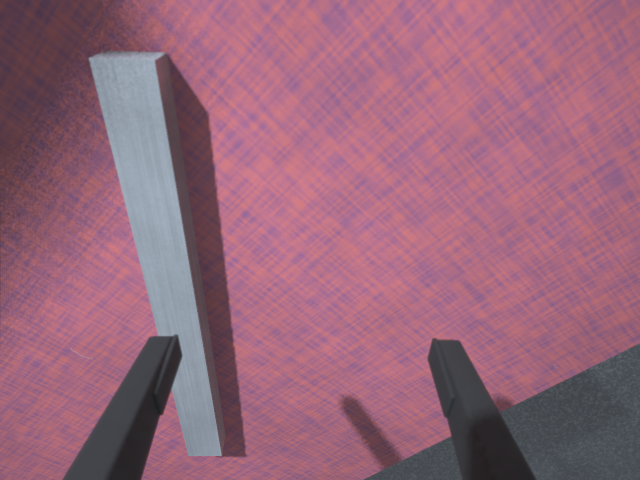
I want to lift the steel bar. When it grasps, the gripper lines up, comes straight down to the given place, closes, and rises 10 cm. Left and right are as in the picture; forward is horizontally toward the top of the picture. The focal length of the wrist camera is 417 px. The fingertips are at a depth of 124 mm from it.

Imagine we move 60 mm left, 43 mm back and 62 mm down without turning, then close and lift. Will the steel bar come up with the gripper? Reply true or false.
true
